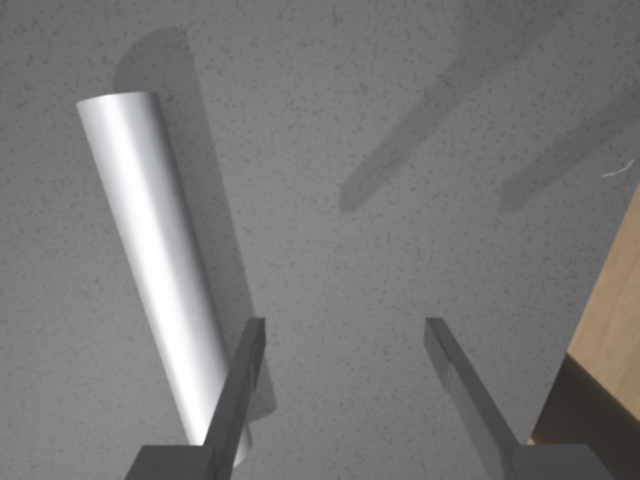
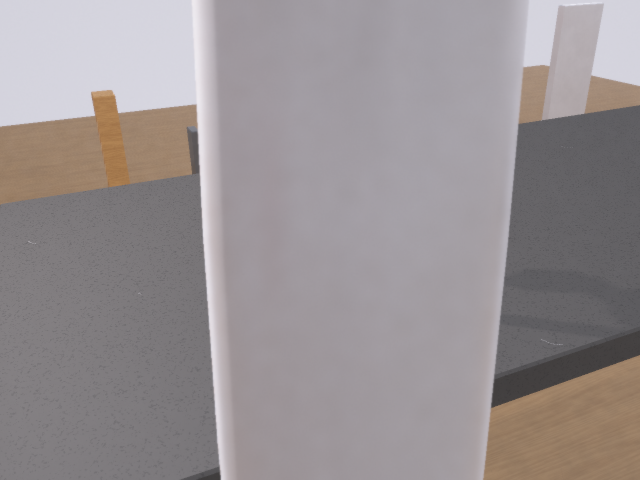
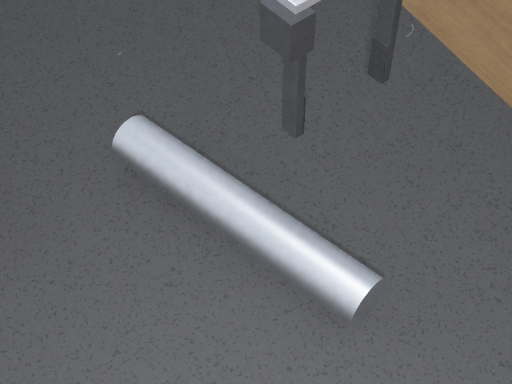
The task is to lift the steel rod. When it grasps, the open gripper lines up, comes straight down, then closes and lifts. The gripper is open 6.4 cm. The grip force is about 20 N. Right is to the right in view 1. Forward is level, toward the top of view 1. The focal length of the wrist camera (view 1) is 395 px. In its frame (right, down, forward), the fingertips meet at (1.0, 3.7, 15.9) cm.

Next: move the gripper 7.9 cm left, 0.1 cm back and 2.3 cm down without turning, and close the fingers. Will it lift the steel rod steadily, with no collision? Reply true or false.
false

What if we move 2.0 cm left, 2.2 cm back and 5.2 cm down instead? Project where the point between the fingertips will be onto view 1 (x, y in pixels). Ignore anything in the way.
(301, 317)

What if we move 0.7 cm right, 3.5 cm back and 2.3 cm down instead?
(356, 370)

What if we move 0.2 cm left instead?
(340, 330)

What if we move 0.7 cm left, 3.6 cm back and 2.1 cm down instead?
(326, 374)

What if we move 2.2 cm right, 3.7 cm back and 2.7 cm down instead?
(385, 367)

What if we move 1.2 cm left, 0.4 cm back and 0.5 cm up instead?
(315, 346)

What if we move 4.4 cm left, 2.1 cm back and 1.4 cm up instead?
(231, 397)

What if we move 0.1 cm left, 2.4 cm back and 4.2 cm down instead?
(336, 330)
